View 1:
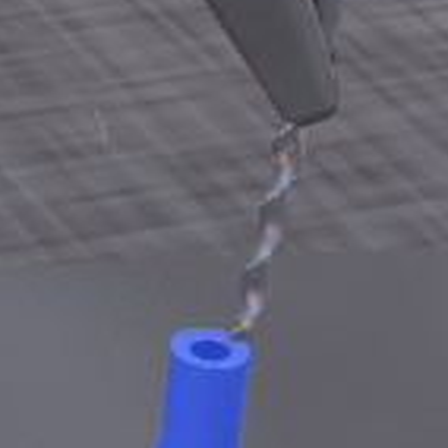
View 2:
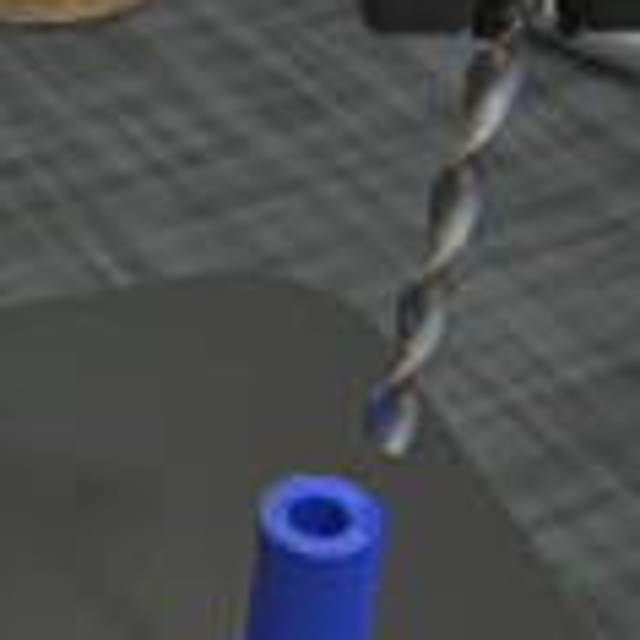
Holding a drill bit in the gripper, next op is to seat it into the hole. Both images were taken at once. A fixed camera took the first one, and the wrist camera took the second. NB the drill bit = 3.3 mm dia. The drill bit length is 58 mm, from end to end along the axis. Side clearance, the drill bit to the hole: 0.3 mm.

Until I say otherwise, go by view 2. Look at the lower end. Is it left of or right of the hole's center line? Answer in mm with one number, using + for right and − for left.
3.4
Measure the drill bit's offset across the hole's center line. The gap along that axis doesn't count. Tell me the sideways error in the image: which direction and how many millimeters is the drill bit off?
Right, 3.4 mm
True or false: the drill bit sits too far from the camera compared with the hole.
True
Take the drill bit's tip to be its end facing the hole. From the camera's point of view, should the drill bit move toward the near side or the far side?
Toward the near side.
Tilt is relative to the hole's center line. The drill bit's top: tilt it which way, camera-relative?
Toward the camera.
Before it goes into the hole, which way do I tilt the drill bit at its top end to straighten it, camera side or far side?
Camera side
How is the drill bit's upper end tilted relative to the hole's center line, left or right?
right
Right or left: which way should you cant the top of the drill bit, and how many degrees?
Left, 7 degrees
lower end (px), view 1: (241, 336)
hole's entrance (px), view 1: (210, 348)
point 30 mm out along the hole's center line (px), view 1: (244, 79)
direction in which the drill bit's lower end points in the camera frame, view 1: [-0.13, 0.83, 0.54]
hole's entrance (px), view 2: (319, 515)
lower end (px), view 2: (383, 440)
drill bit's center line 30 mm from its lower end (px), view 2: (506, 33)
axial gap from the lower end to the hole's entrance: 4.2 mm
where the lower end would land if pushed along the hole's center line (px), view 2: (375, 489)
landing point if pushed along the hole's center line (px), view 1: (237, 372)
